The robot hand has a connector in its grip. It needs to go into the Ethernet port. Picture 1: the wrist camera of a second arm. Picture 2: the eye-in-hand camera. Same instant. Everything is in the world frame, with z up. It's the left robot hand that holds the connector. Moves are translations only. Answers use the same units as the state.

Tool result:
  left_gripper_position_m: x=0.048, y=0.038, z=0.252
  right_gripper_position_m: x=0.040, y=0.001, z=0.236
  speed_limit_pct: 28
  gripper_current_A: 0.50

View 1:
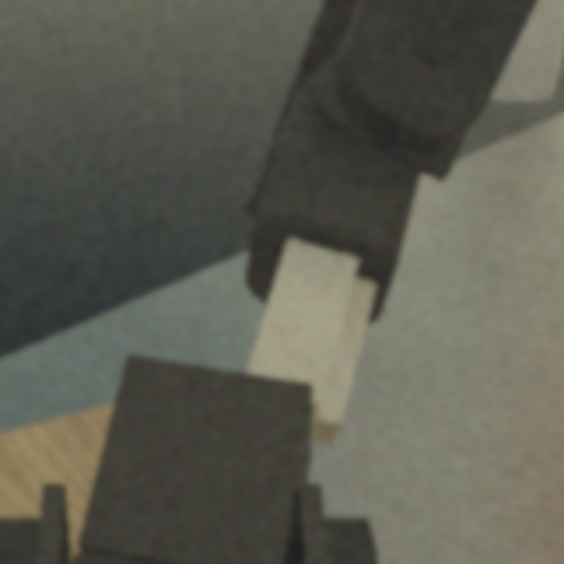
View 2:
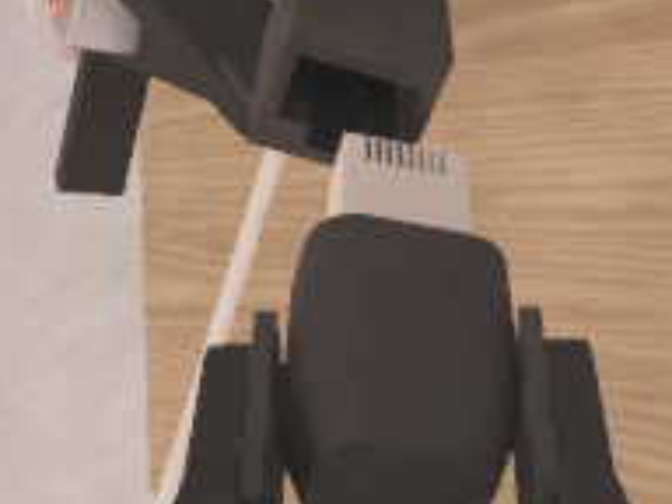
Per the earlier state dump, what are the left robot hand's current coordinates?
x=0.048, y=0.038, z=0.252
